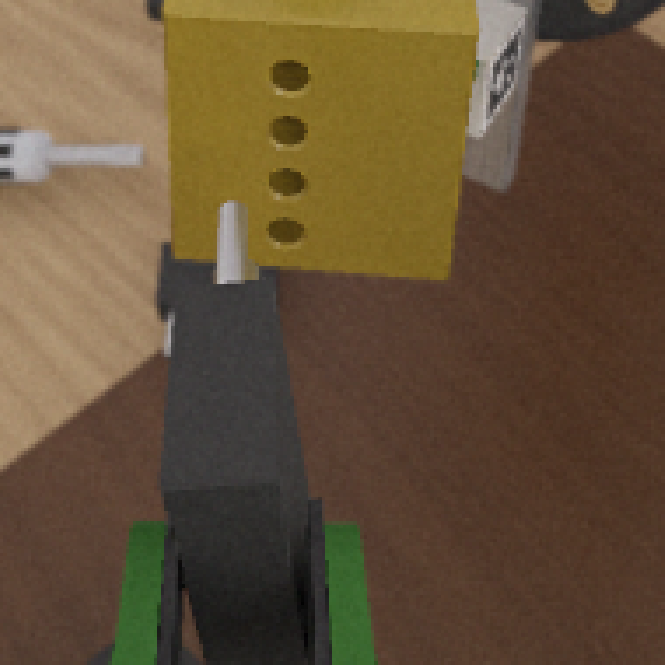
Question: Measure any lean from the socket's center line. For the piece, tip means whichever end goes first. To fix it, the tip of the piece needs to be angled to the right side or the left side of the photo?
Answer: It needs to be angled to the right side.
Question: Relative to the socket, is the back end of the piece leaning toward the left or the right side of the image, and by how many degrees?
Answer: Toward the right side, 5 degrees
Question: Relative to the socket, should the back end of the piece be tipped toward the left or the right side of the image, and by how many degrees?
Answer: Toward the left side, 5 degrees
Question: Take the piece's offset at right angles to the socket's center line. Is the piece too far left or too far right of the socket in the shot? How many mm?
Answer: Left, 2.8 mm
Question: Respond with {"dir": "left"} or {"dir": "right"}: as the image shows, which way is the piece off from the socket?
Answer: {"dir": "left"}
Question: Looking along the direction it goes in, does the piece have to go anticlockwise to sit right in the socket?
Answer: No
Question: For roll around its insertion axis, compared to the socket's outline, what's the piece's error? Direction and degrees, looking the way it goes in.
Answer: Counterclockwise 8°
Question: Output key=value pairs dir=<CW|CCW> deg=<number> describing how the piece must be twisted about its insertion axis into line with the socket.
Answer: dir=CW deg=8
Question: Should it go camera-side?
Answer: Yes.
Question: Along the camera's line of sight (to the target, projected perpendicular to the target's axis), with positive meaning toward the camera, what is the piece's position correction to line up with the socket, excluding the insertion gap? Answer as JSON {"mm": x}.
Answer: {"mm": 7.1}
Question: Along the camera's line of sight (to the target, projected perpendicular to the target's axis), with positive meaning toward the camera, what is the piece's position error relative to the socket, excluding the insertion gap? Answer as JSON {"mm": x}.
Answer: {"mm": -7.1}
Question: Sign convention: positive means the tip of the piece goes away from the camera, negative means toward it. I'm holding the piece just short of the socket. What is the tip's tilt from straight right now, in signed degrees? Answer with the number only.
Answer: 2
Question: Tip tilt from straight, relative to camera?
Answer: 2° away from the camera.
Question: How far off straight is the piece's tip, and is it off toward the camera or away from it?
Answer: 2°, away from the camera
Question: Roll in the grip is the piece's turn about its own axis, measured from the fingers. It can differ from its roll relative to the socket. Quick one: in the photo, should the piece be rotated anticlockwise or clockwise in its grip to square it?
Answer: It should be rotated clockwise in its grip.
